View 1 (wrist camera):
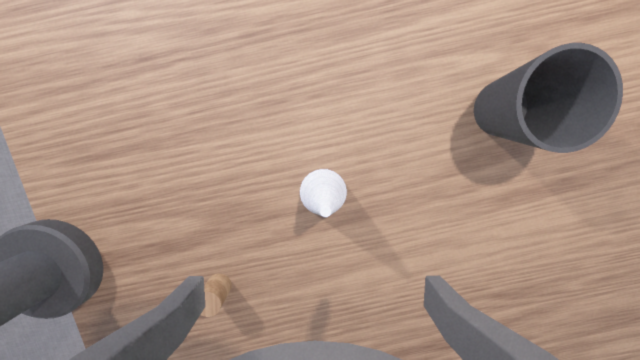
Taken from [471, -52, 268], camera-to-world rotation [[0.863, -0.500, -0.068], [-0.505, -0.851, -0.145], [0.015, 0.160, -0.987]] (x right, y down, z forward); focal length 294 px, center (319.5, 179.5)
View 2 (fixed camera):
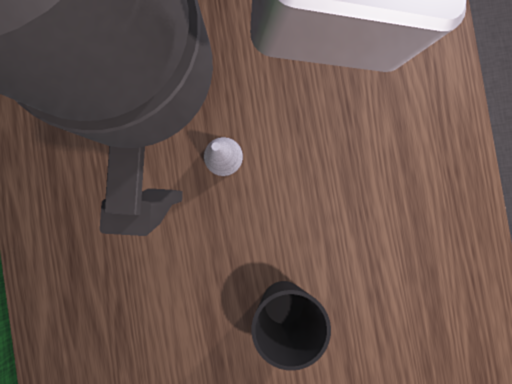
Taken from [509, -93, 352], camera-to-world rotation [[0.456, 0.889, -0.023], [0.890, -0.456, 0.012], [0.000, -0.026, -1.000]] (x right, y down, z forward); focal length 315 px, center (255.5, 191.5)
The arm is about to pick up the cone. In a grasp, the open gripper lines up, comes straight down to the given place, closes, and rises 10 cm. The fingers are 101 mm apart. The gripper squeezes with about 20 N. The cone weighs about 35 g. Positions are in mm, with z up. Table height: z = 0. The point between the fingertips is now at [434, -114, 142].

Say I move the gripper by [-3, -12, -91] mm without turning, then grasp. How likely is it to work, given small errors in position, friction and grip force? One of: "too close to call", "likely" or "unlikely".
unlikely
